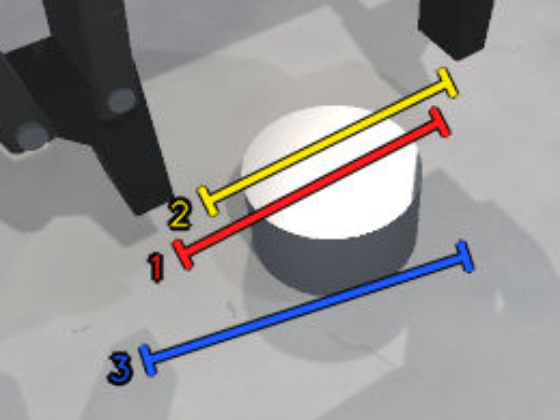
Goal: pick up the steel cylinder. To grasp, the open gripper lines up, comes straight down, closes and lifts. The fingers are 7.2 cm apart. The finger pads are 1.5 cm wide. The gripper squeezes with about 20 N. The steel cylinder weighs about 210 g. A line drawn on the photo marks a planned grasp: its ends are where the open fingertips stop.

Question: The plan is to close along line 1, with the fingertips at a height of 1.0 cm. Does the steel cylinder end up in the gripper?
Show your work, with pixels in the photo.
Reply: Open fingertips: (182, 254) and (439, 122)
Way in: clear.
The fingers overlap it by 1.1 cm from their tips.
Width at the pads: 3.9 cm
Once gripped, the pads press on it head-on.
Weight: about 210 g
Center of mass: (333, 199), 0.6 cm horizontally from the middle of where it's gripped
The pads can hold that.
Answer: Yes
